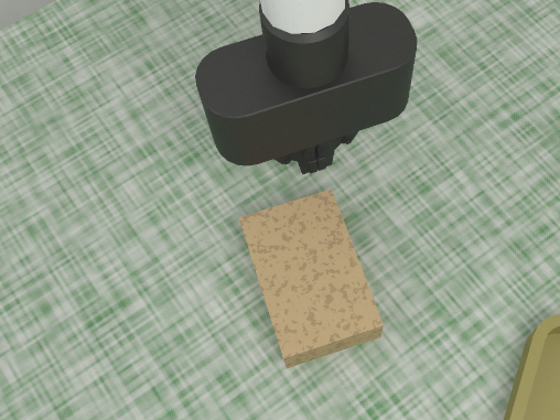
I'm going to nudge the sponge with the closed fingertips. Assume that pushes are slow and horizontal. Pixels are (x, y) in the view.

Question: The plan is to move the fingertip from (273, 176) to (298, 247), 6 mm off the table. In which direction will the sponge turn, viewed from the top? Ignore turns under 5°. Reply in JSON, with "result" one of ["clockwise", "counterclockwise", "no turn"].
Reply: {"result": "no turn"}
